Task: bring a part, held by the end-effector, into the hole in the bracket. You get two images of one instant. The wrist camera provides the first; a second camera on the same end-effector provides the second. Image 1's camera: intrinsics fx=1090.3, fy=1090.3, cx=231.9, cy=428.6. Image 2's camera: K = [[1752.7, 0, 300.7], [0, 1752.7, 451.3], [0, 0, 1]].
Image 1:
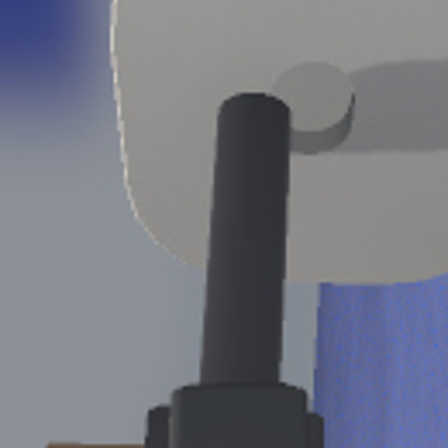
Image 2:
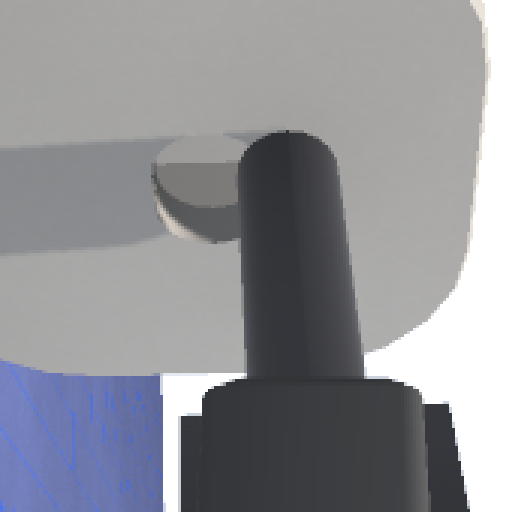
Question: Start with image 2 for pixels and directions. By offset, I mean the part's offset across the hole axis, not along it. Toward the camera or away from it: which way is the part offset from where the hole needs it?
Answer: Toward
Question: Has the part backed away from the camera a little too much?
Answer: No
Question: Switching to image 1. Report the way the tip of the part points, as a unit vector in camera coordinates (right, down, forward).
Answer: [0.05, -0.94, 0.35]
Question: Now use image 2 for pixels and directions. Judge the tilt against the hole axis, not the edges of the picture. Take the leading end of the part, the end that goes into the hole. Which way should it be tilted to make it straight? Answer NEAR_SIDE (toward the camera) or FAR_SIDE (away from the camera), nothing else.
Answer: NEAR_SIDE
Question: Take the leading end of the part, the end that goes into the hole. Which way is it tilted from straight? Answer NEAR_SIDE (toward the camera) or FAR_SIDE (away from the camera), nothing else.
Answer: FAR_SIDE
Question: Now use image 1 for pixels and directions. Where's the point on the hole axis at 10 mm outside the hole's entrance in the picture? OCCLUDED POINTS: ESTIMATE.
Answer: (312, 168)
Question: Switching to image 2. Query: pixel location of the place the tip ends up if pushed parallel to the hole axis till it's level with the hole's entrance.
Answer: (287, 179)
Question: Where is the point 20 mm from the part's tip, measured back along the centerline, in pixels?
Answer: (301, 335)
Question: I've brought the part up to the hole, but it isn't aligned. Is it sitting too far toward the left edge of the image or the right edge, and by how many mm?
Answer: The right edge, 6.6 mm
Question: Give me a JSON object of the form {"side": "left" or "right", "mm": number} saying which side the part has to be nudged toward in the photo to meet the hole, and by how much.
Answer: {"side": "left", "mm": 6.6}
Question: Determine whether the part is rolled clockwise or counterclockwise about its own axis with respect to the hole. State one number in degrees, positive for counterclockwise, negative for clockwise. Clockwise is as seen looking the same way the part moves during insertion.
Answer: 0
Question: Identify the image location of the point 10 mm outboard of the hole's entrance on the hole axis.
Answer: (210, 279)
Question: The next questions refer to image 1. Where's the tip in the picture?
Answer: (254, 125)
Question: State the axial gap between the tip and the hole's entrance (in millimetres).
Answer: 1.7 mm
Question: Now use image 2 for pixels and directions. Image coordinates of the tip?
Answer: (288, 194)
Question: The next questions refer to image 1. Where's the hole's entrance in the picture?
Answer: (312, 110)
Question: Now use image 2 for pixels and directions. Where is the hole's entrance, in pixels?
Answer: (209, 190)
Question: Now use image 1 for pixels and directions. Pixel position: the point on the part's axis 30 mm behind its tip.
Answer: (241, 360)
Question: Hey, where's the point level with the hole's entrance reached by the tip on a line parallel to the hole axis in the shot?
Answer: (255, 116)
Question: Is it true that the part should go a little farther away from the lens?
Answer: No
